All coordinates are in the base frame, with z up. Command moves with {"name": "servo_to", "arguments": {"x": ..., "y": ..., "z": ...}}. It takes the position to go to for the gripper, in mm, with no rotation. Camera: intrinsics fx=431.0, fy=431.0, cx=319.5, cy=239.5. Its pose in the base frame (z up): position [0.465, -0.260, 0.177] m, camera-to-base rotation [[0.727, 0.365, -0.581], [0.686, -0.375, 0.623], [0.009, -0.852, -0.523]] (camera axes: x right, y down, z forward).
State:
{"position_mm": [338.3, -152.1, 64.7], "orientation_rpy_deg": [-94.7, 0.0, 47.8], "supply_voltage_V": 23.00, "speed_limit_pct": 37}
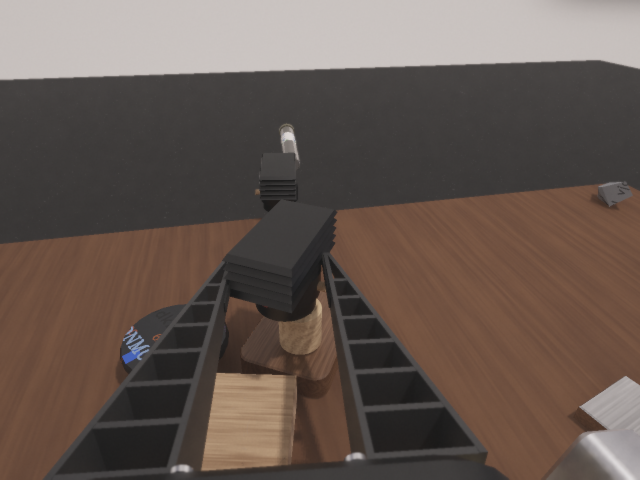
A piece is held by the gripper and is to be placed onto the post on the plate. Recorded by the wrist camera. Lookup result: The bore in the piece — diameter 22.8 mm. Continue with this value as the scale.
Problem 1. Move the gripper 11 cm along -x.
{"name": "servo_to", "arguments": {"x": 228.3, "y": -152.1, "z": 64.7}}
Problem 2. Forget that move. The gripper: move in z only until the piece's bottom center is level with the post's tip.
{"name": "servo_to", "arguments": {"x": 338.3, "y": -152.1, "z": 62.3}}
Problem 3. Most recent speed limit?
37%
